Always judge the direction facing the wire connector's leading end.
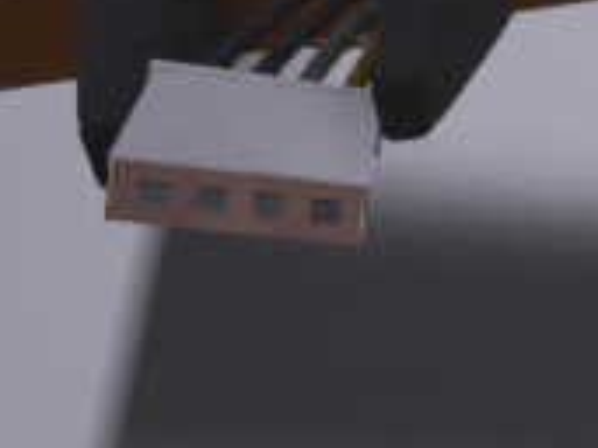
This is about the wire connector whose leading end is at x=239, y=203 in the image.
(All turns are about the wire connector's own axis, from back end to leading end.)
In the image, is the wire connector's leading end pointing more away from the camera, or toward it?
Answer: toward
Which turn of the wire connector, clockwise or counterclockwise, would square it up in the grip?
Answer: counterclockwise
